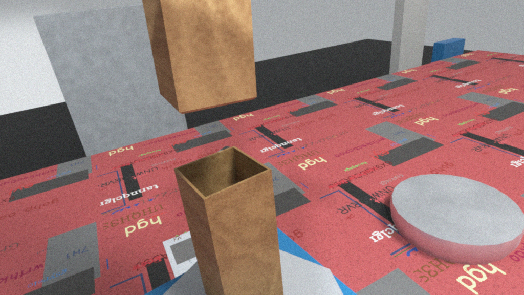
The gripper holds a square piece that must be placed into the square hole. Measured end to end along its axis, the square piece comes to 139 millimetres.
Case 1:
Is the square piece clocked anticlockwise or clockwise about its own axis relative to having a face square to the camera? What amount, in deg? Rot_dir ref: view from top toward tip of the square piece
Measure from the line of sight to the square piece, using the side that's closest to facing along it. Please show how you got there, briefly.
Across its tip, its midline runs from x=171, y=104 to x=238, y=91
Square to the camera, that would run from x=170, y=101 to x=241, y=94
So it's rolled about 18° anticlockwise
=> 18 degrees anticlockwise
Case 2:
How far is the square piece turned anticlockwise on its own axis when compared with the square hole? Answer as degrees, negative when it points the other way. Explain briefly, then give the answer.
Across its tip, its midline runs from x=171, y=104 to x=238, y=91
Matched to the square hole, that would run from x=173, y=105 to x=236, y=91
So it's rolled about 6° clockwise
=> -6
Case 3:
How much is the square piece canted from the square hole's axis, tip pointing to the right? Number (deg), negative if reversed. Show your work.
Tip at x=206, y=97
30 mm back along its center line: x=197, y=29
If it were straight, that would be at x=194, y=29
The difference has a component of 3.4 px to the right
At about 2.39 px/mm, that's 3.4 / 2.39 = 1.4 mm
Its top leans asin(1.4 / 30) = 3° that way, so its tip points to the left
=> -3
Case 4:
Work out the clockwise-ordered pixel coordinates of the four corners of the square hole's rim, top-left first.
x=176, y=168, x=233, y=147, x=267, y=169, x=205, y=197
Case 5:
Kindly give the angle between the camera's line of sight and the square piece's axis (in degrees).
75
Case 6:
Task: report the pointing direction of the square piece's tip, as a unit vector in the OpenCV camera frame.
[0.05, 0.91, 0.42]
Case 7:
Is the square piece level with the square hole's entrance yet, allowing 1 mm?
no
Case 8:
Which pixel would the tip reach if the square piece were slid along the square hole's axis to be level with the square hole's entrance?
x=219, y=169
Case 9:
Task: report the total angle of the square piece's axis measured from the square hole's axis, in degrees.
3
